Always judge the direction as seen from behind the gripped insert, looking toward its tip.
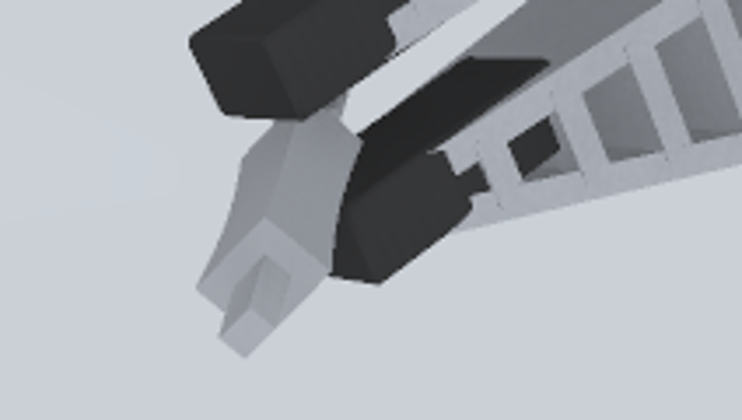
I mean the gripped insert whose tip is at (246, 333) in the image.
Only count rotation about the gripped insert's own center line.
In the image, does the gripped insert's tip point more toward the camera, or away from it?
toward
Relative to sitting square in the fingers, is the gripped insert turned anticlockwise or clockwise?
clockwise
